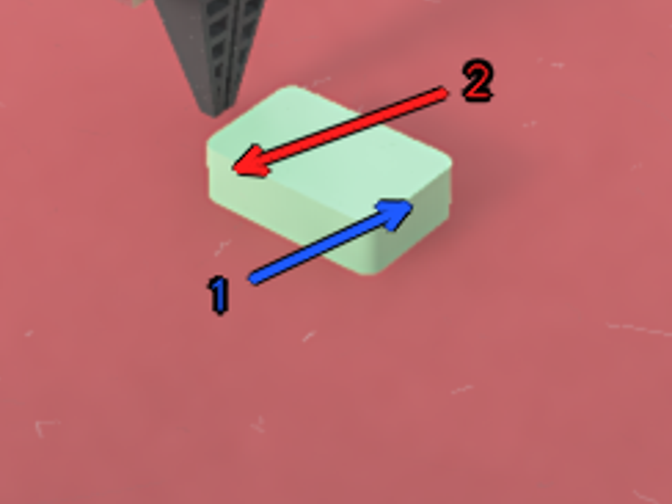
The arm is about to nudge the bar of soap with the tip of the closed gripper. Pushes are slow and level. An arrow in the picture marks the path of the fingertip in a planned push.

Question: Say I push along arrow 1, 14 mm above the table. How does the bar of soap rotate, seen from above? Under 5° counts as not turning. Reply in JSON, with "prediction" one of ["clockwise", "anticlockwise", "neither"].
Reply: {"prediction": "anticlockwise"}
